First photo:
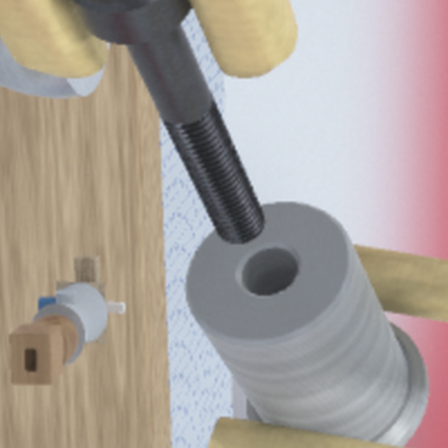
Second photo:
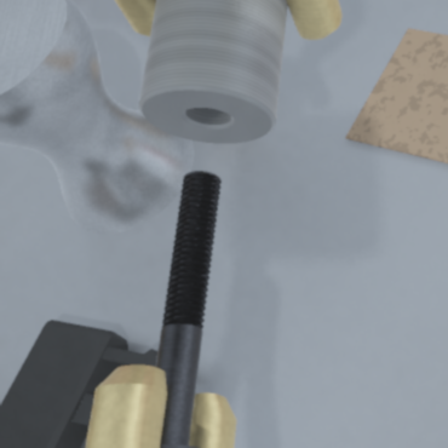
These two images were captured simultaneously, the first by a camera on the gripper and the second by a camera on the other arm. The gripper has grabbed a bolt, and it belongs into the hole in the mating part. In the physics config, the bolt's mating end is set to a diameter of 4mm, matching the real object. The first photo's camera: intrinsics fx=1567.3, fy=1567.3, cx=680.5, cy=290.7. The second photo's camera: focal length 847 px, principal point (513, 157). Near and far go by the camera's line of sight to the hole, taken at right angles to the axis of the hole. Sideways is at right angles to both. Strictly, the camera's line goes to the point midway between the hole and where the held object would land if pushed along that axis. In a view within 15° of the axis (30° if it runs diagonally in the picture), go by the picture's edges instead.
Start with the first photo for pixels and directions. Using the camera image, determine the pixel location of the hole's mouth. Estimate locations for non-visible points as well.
(268, 269)

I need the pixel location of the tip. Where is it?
(241, 224)

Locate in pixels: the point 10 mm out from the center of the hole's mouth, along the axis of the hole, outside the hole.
(230, 201)

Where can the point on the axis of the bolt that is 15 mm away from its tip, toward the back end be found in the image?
(191, 116)

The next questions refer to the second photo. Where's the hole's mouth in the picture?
(208, 118)

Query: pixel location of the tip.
(202, 178)

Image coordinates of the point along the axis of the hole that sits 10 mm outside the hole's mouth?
(196, 203)

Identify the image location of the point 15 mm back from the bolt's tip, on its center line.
(184, 313)

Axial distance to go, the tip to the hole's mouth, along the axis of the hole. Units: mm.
7.1 mm

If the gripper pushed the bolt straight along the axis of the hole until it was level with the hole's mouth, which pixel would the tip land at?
(210, 118)

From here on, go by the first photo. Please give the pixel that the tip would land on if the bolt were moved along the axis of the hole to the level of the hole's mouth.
(267, 272)

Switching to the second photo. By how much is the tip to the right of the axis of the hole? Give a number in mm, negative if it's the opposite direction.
0.2

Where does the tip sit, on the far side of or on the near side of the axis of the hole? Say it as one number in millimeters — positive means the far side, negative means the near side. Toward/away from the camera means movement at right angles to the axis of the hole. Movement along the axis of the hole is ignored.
-0.2

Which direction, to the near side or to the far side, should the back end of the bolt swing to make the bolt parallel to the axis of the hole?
far side

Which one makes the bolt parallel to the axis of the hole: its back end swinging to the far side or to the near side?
far side

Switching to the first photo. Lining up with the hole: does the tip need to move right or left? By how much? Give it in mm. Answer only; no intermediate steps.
0.1 mm right
